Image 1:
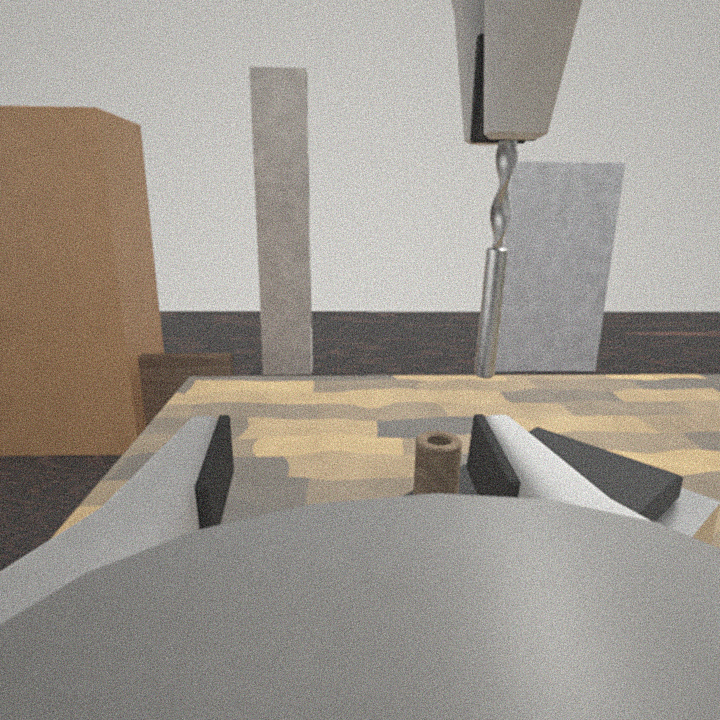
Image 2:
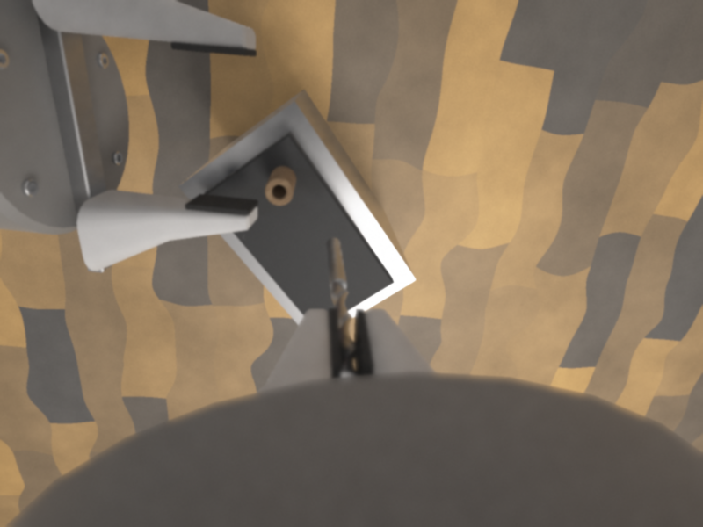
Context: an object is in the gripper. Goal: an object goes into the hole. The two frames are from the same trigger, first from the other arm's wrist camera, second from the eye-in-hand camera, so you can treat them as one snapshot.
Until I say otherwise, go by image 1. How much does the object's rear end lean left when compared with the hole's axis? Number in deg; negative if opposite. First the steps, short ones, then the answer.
Leading end at (484, 376)
50 mm back along its center line: (506, 158)
If it were straight, that would be at (501, 157)
The difference has a component of 5.0 px right
At about 4.73 px/mm, that's 5.0 / 4.73 = 1.1 mm
Its rear end leans asin(1.1 / 50) = 1° that way, so its leading end points left
Answer: -1
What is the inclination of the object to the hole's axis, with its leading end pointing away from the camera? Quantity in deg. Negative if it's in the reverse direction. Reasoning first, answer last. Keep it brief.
If it were straight, the object would be seen about 72° from end-on
It's seen about 74° from end-on
Its rear end leans 74 - 72 = 2° away from the camera, so its leading end points toward the camera
Answer: -2
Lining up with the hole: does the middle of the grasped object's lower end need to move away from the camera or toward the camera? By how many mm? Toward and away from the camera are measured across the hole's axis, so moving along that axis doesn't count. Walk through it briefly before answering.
Image 1: leading end at (484, 376), hole at (438, 439)
Image 2: leading end at (333, 243), hole at (278, 192)
Let g be the gap along the axis, d the offset away from image 1's camera, and s the offset to the right in image 1
s ≈ 9.0 mm
In image 1 it looks 16.1 mm out along the axis: 0.91 g + 0.42 d - 0.02 s = 16.1
In image 2 it looks 23.0 mm across the axis (right is positive): 1.0 d + 0.02 s = 23.0
Solving: g = 7.4 mm, d = 22.8 mm
Answer: Toward, 22.8 mm
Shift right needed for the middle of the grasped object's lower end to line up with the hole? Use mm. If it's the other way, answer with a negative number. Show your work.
Leading end at (484, 376), hole at (438, 439)
Gap along the axis ≈ 7.3 mm
Pushed straight in, it lands at (481, 404)
Its miss has a component of 40.2 px right
Scale that way ≈ 4.45 px/mm
Offset = 40.2 / 4.45 = 9.0 mm
Answer: -9.0
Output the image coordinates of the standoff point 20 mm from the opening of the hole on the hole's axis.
(444, 347)
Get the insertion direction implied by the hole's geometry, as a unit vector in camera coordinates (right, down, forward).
[-0.01, 0.96, 0.29]
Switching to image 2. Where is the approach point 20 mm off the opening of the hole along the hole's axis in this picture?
(273, 209)
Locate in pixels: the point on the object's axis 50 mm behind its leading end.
(343, 326)
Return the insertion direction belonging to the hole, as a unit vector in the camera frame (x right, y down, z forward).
[-0.07, -0.41, 0.91]
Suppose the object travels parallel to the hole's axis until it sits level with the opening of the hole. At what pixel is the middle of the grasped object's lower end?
(332, 236)
